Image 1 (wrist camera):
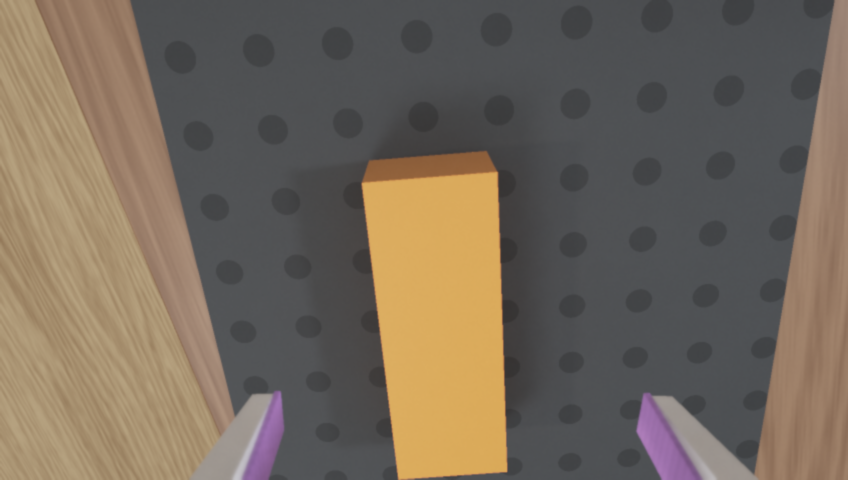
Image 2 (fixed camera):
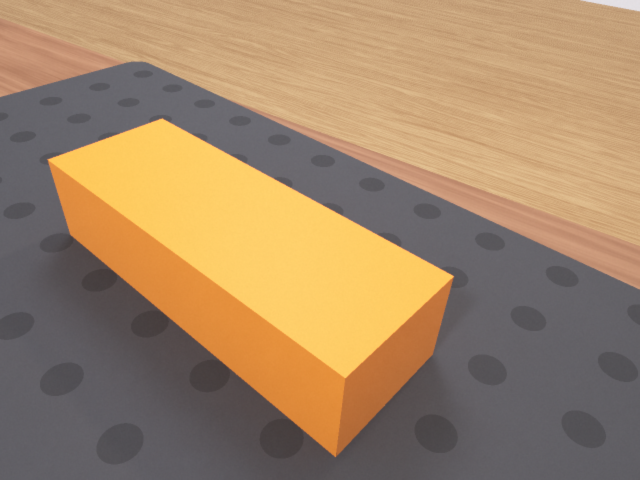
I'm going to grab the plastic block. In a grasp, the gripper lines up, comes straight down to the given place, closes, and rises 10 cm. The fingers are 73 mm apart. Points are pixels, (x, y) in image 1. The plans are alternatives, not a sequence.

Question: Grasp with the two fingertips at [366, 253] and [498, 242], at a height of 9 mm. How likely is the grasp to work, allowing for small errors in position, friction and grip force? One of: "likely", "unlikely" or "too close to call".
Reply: likely

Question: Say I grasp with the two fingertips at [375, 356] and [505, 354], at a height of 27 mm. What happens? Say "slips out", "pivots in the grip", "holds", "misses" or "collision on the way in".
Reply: holds

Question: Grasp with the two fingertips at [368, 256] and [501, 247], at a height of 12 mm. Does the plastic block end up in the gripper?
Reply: Yes.

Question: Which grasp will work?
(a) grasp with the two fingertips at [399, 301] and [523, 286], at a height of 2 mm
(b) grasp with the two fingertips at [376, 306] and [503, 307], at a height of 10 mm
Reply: (b)

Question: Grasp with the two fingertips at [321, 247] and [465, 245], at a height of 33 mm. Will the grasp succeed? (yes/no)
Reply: no

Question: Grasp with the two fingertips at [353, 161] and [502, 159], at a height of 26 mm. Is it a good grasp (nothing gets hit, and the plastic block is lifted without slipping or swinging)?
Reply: No
